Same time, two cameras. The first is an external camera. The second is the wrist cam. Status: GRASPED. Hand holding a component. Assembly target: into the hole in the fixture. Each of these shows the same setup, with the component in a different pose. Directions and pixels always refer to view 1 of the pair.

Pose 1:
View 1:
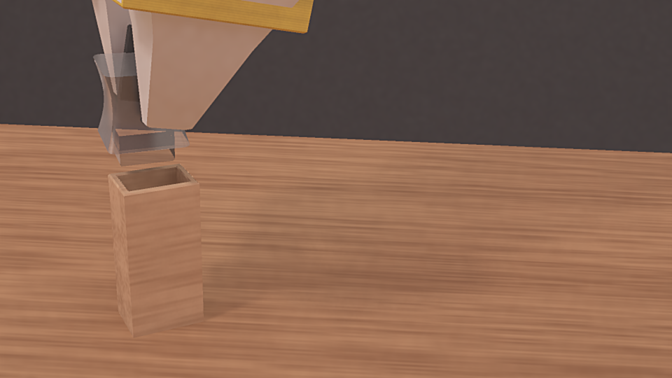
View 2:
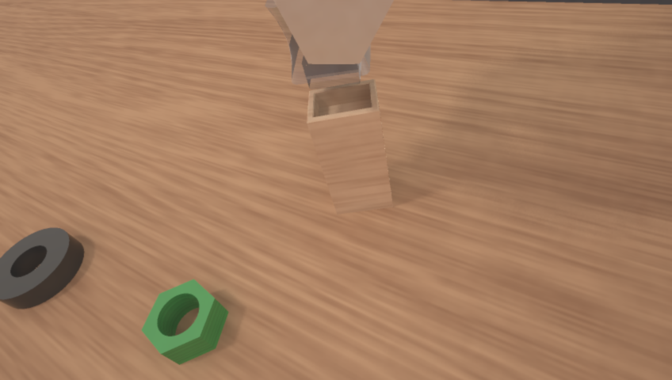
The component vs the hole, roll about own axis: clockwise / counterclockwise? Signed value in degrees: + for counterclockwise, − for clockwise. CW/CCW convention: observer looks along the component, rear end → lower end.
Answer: -4

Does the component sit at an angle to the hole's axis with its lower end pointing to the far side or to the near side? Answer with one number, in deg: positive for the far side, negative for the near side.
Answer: +3

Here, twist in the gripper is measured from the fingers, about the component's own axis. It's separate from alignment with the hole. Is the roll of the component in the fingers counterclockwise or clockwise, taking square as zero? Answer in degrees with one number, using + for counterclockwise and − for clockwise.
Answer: -4

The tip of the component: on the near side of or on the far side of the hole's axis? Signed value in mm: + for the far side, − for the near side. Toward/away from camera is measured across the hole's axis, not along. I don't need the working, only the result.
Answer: +5

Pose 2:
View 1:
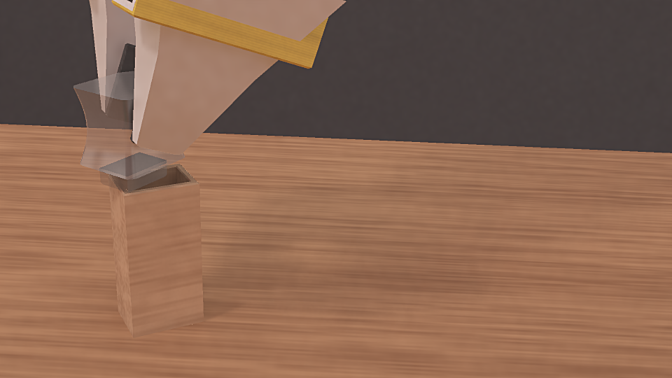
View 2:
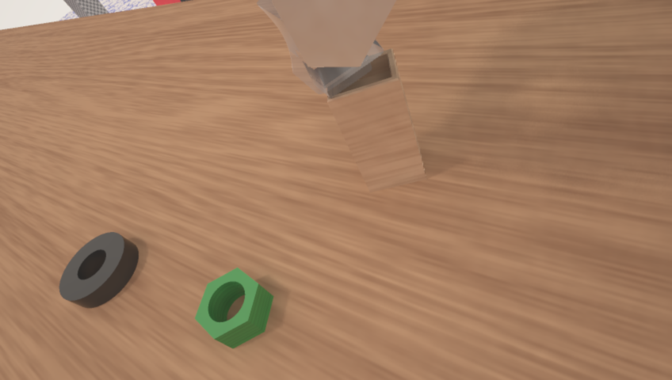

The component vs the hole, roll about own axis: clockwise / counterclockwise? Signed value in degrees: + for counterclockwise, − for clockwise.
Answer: +30

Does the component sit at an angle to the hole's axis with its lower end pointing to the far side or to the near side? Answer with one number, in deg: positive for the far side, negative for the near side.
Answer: 0

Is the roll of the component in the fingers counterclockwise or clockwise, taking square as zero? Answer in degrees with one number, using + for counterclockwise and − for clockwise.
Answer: +30

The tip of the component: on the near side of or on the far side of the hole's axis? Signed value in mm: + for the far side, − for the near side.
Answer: -1

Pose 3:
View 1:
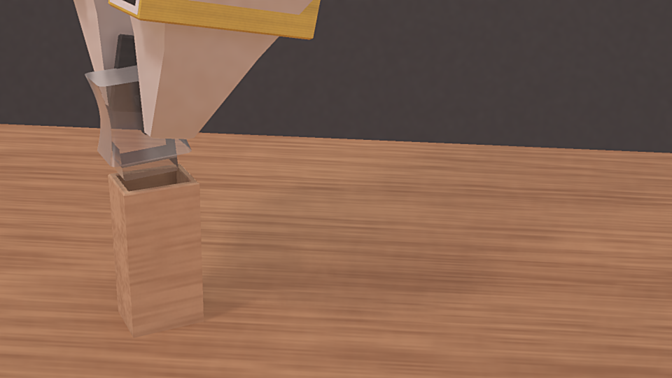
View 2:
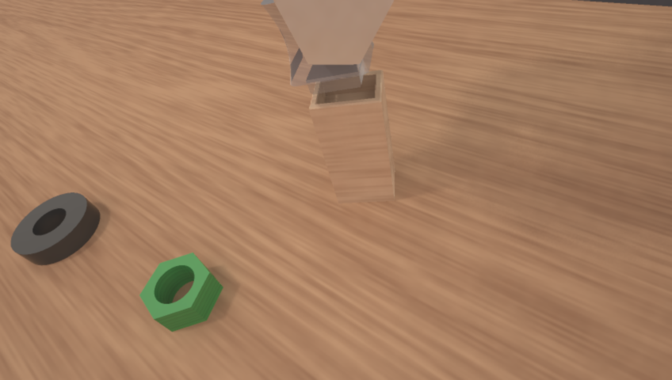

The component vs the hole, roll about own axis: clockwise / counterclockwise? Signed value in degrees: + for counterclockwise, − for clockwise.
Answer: -1

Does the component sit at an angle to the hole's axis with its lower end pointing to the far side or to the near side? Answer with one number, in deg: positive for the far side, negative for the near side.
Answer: -4

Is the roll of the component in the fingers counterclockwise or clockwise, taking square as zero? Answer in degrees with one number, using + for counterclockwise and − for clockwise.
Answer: -8

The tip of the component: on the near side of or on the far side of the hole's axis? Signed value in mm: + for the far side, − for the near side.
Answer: -1
